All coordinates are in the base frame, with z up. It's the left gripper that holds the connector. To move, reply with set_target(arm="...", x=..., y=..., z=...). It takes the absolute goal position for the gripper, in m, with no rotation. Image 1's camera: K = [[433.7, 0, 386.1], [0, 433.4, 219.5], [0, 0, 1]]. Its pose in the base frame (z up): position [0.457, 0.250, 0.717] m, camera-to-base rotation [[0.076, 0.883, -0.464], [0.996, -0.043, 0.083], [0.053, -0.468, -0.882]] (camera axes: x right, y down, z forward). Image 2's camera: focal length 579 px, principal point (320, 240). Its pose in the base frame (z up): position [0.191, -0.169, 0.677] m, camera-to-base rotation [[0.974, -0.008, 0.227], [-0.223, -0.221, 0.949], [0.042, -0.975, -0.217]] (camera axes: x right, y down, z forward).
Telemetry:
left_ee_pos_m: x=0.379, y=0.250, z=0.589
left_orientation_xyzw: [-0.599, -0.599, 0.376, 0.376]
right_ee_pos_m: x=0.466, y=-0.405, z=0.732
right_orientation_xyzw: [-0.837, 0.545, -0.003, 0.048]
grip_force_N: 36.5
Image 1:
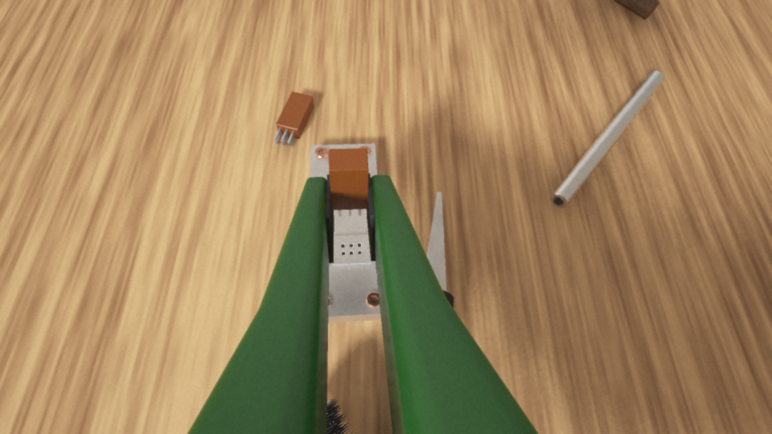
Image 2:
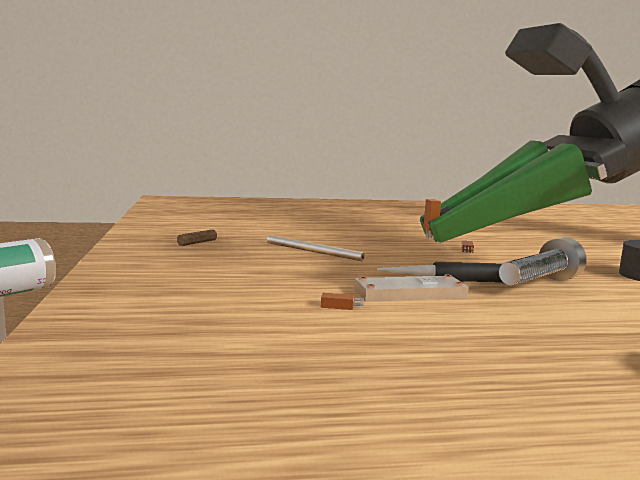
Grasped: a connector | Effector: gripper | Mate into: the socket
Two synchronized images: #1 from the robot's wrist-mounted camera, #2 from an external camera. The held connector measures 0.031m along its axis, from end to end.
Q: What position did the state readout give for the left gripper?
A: x=0.379, y=0.250, z=0.589

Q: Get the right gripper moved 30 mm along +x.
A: set_target(arm="right", x=0.496, y=-0.405, z=0.732)
